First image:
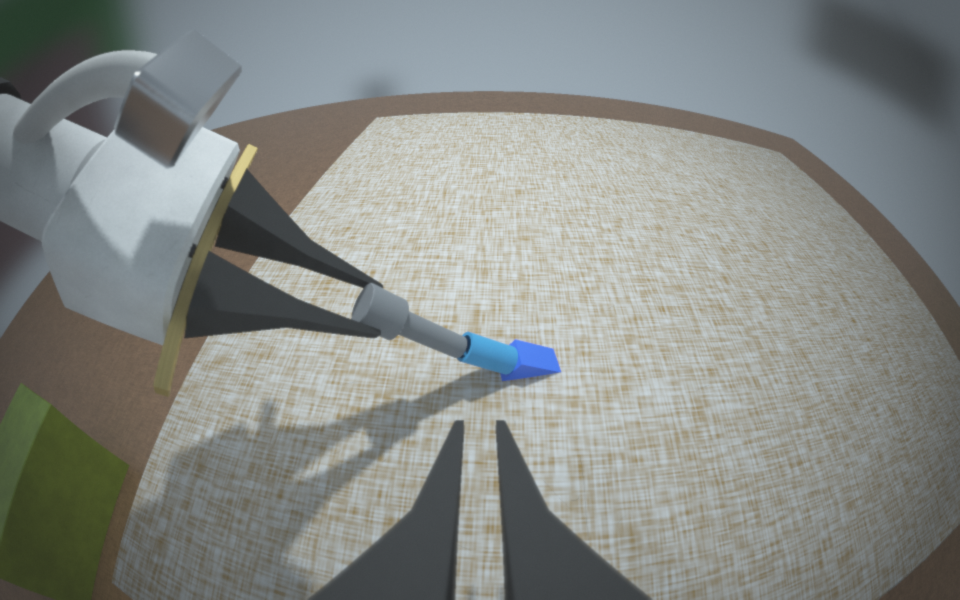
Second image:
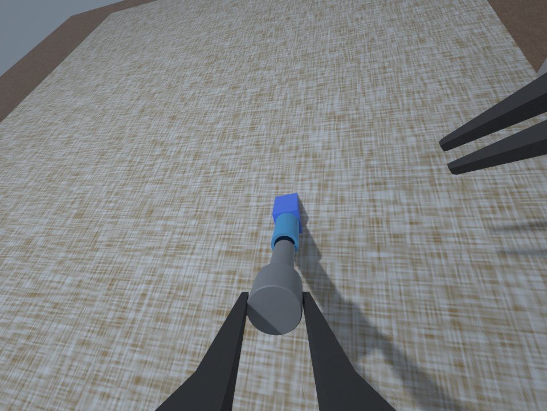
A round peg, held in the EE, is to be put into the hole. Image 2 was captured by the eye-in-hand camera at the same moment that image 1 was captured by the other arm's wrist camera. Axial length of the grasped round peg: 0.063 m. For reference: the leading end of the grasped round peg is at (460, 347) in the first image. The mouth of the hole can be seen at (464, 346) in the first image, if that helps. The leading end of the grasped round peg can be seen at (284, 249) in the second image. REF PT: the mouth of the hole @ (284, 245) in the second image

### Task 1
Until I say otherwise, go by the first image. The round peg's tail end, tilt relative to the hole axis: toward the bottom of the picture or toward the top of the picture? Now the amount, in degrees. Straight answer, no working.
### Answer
up, 5 deg
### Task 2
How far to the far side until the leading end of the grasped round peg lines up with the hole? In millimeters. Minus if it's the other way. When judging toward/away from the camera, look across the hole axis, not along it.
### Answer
-2
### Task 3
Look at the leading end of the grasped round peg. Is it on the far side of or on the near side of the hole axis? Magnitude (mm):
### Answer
far side, 2 mm
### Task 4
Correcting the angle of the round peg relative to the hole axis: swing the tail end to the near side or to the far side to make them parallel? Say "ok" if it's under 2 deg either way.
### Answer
far side
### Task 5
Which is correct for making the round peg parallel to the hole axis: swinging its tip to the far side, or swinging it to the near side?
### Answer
near side
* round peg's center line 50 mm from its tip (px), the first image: (383, 314)
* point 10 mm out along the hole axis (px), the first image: (448, 341)
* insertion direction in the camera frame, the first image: [0.81, 0.32, 0.48]
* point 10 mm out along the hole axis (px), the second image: (283, 253)
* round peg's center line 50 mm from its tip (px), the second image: (276, 293)
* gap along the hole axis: 1 mm
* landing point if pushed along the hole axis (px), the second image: (284, 248)
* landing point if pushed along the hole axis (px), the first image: (461, 348)
